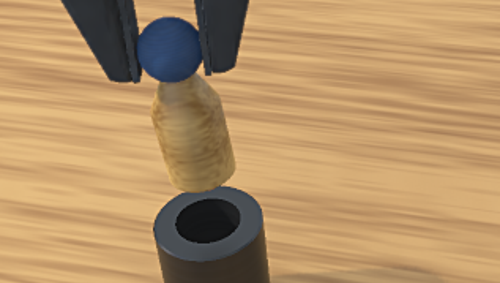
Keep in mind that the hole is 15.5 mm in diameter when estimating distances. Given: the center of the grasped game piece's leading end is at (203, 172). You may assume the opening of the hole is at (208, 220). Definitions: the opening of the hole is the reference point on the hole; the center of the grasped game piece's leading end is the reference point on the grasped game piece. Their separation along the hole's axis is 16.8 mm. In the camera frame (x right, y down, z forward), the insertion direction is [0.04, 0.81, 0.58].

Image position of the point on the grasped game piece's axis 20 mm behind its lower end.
(183, 97)

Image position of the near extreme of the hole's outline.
(211, 242)

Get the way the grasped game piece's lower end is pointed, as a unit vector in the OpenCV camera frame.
[0.13, 0.83, 0.54]

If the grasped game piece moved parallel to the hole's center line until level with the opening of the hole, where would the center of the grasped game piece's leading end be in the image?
(211, 227)

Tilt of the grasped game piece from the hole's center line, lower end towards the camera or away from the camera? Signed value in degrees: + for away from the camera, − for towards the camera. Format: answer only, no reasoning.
-4

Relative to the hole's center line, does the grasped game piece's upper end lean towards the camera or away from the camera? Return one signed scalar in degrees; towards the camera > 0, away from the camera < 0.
-4

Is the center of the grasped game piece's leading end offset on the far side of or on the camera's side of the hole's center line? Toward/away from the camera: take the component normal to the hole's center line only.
camera's side

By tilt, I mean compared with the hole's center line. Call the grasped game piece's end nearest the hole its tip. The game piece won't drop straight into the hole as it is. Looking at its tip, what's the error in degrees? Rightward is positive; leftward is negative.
+5°

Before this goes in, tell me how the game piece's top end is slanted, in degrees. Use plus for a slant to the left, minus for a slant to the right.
+5°
